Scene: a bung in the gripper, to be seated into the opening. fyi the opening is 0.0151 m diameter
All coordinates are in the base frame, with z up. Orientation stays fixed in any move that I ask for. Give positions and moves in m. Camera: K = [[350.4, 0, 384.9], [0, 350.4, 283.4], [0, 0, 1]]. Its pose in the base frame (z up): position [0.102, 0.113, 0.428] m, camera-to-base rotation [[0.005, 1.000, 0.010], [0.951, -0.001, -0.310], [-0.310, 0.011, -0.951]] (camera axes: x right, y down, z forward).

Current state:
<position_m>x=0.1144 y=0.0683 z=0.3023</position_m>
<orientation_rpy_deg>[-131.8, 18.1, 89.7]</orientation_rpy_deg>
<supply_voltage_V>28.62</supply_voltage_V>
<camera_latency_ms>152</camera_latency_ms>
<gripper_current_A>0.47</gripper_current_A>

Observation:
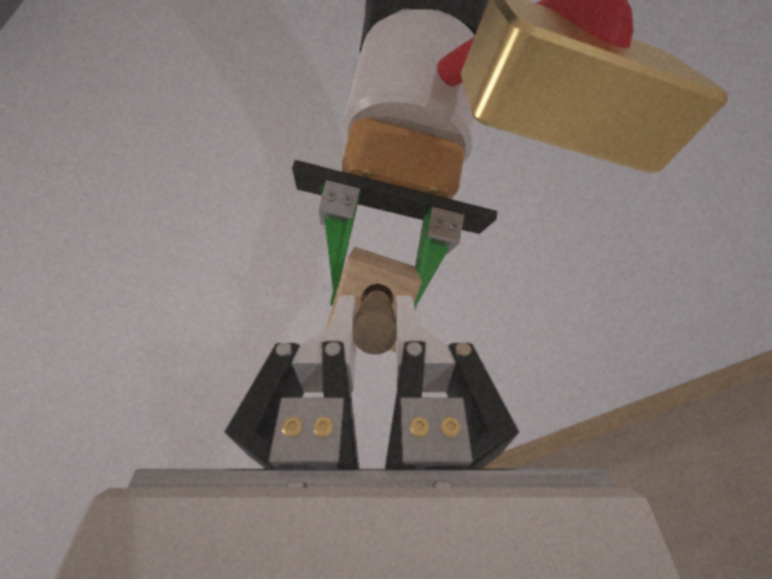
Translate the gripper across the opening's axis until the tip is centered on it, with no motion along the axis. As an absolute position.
x=0.1144 y=0.0683 z=0.3023
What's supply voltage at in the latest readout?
28.62 V
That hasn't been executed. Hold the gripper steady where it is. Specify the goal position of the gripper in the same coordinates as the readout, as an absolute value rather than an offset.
x=0.1144 y=0.0683 z=0.3023
